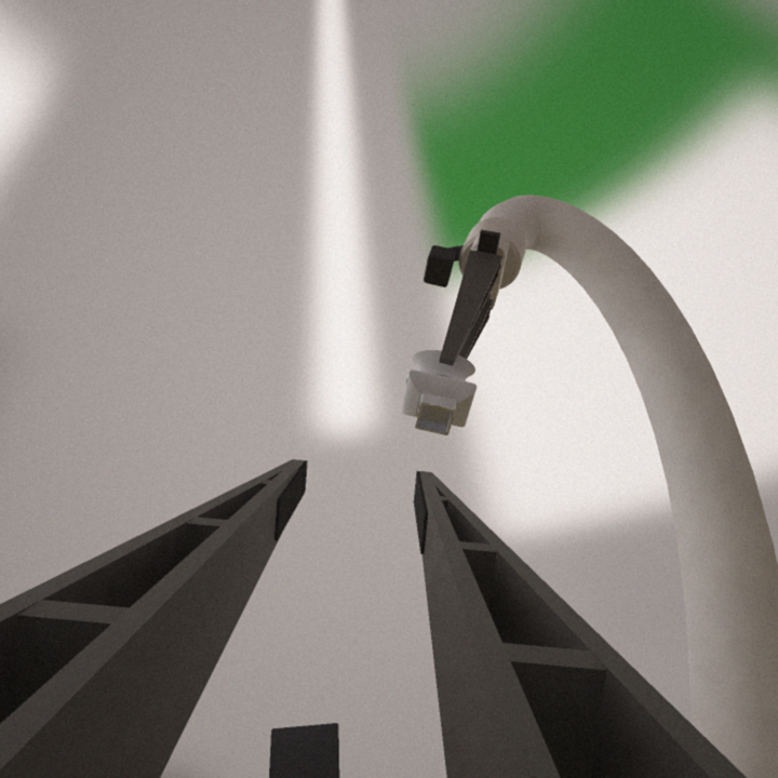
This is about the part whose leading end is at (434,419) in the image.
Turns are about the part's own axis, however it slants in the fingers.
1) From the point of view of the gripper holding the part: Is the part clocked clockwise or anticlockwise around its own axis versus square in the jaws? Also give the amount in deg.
Anticlockwise, 4.8°
